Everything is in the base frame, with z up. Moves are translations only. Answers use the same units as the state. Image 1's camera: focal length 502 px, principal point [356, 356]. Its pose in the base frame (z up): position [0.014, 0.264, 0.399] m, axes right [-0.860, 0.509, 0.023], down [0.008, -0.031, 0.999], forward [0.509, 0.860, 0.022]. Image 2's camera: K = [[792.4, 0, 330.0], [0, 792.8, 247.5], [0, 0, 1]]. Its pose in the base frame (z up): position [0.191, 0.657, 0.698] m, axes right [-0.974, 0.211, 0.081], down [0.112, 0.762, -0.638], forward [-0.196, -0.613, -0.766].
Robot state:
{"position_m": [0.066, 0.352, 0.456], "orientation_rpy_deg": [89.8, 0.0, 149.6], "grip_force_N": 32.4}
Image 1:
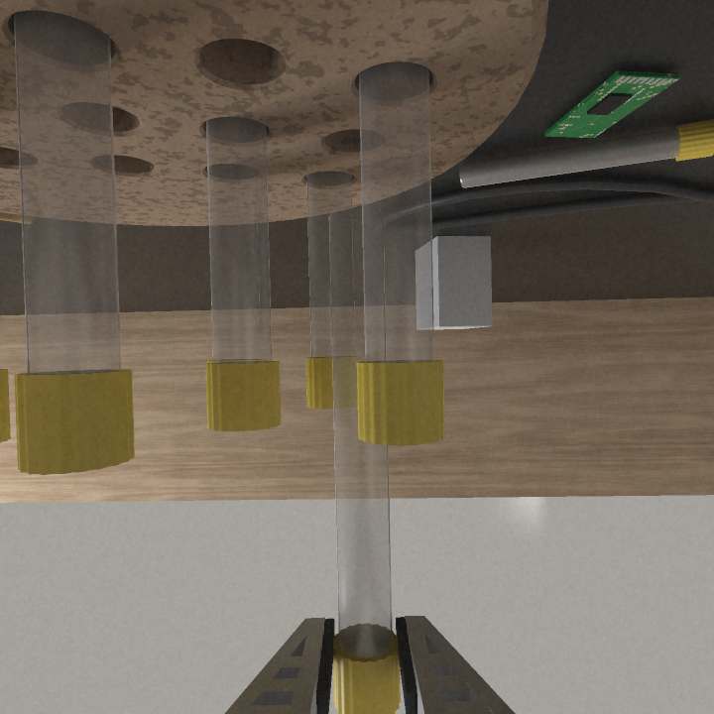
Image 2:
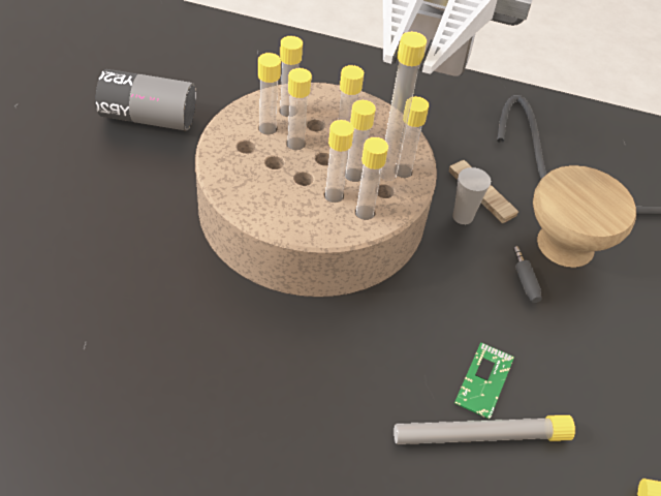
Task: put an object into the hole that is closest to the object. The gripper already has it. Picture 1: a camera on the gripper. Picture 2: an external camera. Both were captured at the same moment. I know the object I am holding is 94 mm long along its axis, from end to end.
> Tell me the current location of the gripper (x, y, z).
[0.066, 0.352, 0.456]

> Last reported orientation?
[89.8, 0.0, 149.6]
